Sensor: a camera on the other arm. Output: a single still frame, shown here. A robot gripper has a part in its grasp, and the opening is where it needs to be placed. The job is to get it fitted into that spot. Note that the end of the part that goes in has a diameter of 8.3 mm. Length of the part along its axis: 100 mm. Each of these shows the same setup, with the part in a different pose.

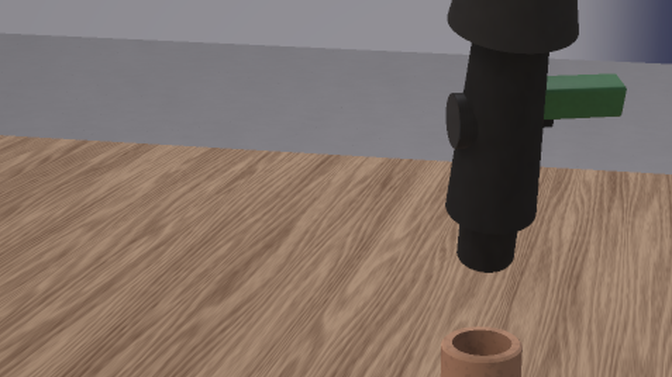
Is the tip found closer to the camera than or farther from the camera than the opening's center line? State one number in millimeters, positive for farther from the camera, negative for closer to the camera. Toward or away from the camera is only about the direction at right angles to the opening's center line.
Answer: +3

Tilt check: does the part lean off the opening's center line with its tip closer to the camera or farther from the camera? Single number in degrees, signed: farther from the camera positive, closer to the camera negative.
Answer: +16
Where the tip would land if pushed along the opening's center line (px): (482, 334)

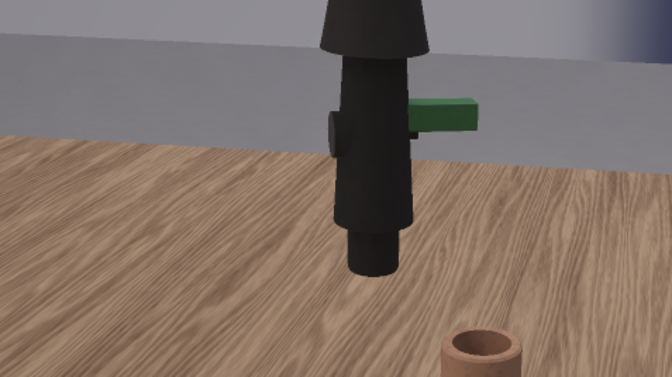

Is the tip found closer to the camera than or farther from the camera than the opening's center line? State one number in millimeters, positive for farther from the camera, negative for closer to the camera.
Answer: +22

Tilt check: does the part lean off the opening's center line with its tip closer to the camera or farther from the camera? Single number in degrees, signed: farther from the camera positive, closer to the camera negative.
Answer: +1
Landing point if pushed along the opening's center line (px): (373, 284)

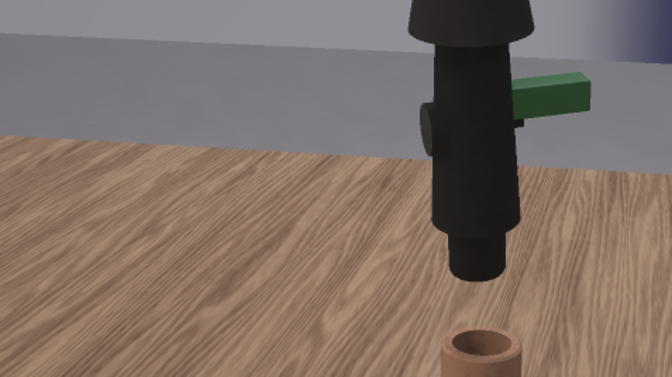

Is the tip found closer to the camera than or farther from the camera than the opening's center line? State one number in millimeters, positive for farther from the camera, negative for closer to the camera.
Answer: +4

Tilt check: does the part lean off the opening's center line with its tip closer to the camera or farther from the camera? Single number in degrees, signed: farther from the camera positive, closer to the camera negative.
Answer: +9
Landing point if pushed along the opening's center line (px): (475, 330)
